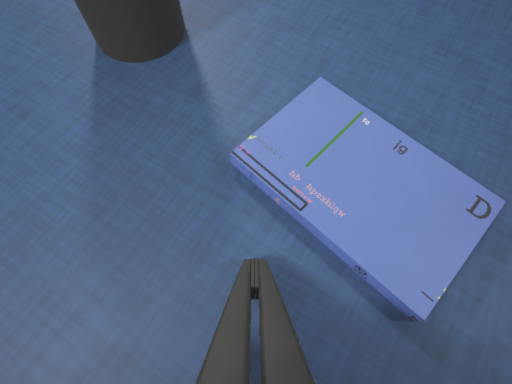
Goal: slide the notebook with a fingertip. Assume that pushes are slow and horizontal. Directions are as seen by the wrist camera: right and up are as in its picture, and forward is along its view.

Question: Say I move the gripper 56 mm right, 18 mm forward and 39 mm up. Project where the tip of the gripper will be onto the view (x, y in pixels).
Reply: [349, 191]

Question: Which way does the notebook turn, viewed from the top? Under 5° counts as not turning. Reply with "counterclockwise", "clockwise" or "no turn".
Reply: no turn

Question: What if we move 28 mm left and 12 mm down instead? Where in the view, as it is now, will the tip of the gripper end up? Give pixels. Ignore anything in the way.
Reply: [201, 286]

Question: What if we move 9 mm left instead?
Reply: [238, 264]
